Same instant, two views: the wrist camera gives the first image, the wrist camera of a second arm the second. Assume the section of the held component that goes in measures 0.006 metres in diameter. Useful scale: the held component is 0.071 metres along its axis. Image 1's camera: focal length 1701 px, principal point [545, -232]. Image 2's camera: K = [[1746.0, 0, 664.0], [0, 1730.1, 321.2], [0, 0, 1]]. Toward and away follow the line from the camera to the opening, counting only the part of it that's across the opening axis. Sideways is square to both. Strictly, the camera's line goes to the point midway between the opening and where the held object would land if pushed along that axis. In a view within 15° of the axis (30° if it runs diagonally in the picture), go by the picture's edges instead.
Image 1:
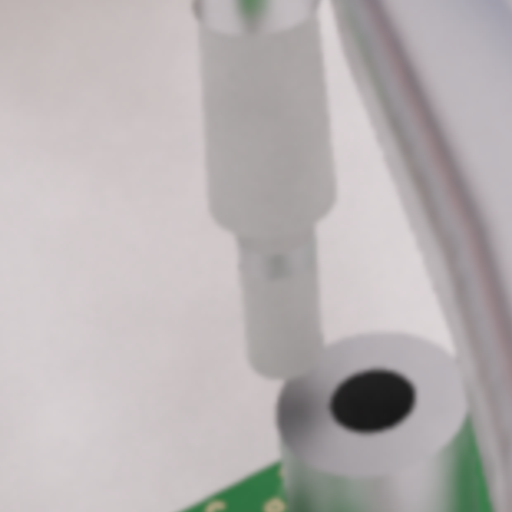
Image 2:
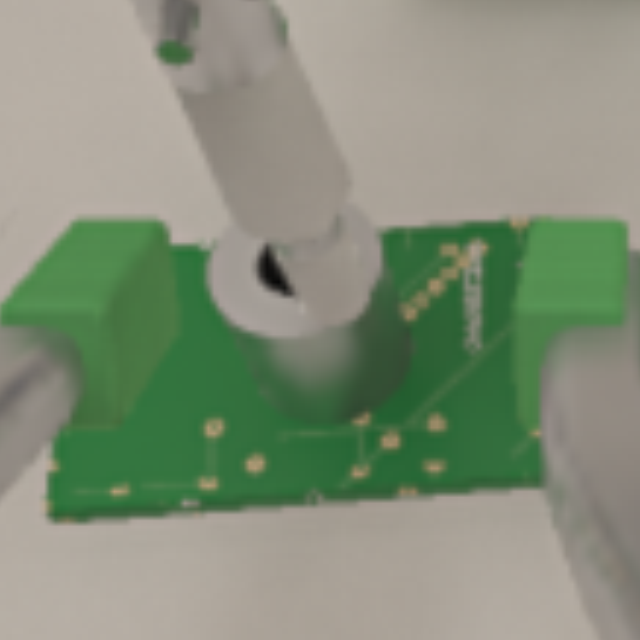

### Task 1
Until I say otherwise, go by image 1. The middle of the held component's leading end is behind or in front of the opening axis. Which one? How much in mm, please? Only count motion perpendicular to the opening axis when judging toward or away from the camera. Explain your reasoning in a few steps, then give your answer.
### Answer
Image 1: tip at [285, 353], opening at [373, 400]
Image 2: tip at [336, 296], opening at [294, 262]
Let g be the gap along the axis, d the offset away from image 1's camera, and s the offset to the right in image 1
s ≈ -6.3 mm
In image 1 it looks 4.4 mm out along the axis: 0.72 g + 0.69 d + 0.02 s = 4.4
In image 2 it looks -3.9 mm out along the axis: 0.58 g - 0.58 d + 0.56 s = -3.9
Solving: g = 2.9 mm, d = 3.5 mm
=> behind, 3.5 mm

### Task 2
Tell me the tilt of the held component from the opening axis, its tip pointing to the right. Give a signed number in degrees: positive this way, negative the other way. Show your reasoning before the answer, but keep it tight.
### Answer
Tip at [285, 353]
20 mm back along its center line: [268, 144]
If it were straight, that would be at [257, 144]
The difference has a component of 11.0 px to the right
At about 13.81 px/mm, that's 11.0 / 13.81 = 0.8 mm
Its top leans asin(0.8 / 20) = 2° that way, so its tip points to the left
=> -2
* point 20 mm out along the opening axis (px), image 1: [350, 193]
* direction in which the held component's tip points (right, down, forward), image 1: [0.00, 0.91, 0.41]
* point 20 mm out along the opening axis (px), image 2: [236, 123]
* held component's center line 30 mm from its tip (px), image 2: [232, 64]
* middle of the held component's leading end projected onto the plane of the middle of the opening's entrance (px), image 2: [343, 314]
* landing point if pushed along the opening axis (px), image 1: [289, 382]
